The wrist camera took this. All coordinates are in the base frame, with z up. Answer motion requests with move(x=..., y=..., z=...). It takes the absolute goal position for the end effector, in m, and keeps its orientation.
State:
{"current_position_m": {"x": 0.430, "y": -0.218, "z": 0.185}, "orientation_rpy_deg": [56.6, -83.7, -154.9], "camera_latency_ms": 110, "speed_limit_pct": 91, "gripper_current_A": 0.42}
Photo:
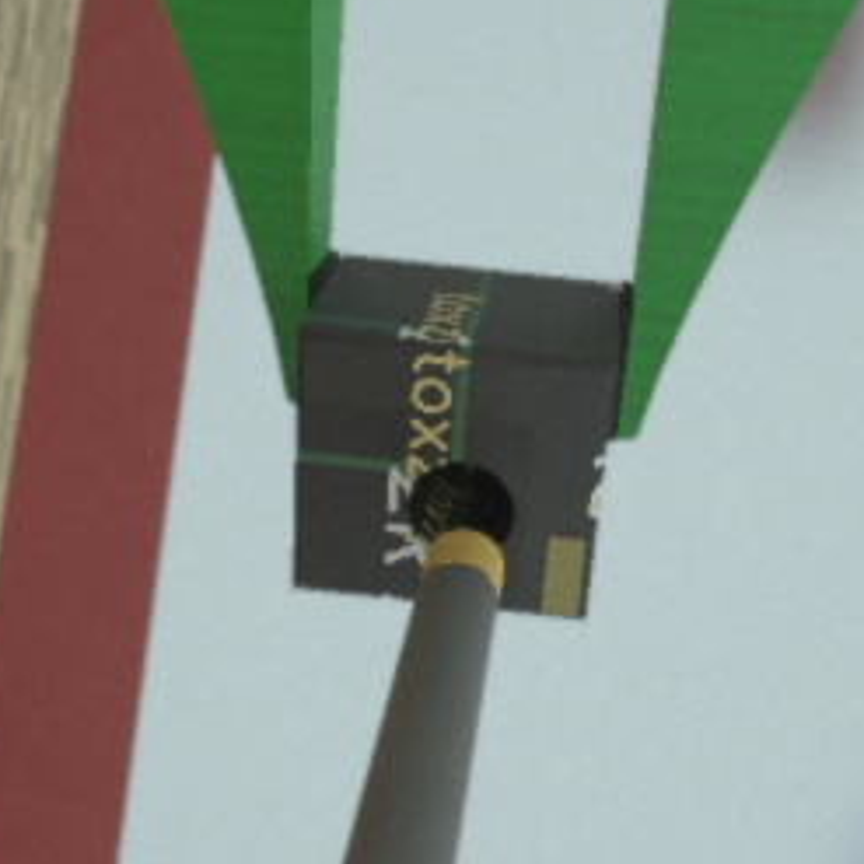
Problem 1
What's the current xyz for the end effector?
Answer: {"x": 0.430, "y": -0.218, "z": 0.185}
